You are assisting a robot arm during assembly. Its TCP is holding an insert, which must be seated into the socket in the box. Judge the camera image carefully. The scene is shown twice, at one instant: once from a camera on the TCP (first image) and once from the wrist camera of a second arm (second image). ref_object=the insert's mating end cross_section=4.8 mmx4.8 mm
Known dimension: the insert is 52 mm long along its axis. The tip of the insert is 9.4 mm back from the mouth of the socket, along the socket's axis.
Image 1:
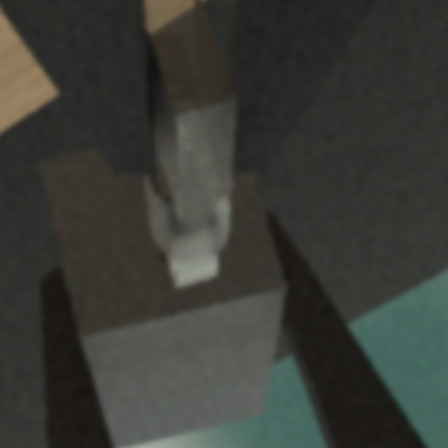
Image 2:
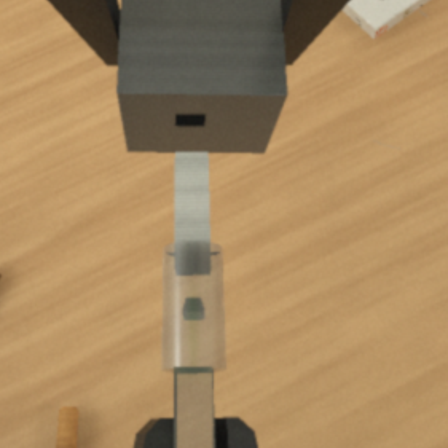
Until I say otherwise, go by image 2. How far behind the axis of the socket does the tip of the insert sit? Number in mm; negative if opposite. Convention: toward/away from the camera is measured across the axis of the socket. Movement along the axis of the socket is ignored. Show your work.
Image 2: tip at (191, 158), socket at (190, 120)
Image 1: tip at (190, 263), socket at (177, 239)
Let g be the gap along the axis, d the offset away from image 2's camera, and s the offset to the right in image 2
s ≈ 0.2 mm
In image 2 it looks 5.6 mm out along the axis: 0.91 g + 0.41 d = 5.6
In image 1 it looks -2.9 mm out along the axis: 0.38 g + 0.9 d - 0.21 s = -2.9
Solving: g = 9.4 mm, d = -7.1 mm
Final answer: -7.1

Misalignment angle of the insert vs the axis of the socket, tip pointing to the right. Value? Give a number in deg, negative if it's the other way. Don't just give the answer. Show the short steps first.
Tip at (191, 158)
30 mm back along its center line: (194, 377)
If it were straight, that would be at (192, 377)
The difference has a component of 1.5 px to the right
At about 7.86 px/mm, that's 1.5 / 7.86 = 0.2 mm
Its rear end leans asin(0.2 / 30) = 0° that way
Final answer: 0

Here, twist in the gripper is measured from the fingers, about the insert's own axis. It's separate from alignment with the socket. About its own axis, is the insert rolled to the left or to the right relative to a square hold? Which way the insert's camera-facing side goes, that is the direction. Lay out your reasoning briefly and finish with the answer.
Across its tip, its midline runs from (175, 158) to (208, 158)
Square in the fingers, that would run from (176, 156) to (207, 159)
So it's rolled about 16° to the left
Final answer: Left
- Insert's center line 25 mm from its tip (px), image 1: (188, 181)
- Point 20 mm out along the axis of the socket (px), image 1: (173, 170)
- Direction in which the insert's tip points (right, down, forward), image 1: [0.01, 0.29, 0.96]
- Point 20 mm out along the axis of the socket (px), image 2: (190, 240)
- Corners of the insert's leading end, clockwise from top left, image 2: (174, 152), (208, 151), (208, 164), (176, 164)
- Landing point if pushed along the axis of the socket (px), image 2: (191, 101)
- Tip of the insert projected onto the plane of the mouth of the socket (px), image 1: (191, 290)

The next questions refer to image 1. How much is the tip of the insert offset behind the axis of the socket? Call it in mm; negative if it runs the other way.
-6.9

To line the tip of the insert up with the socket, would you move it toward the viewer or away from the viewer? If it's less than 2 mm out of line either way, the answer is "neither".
Away
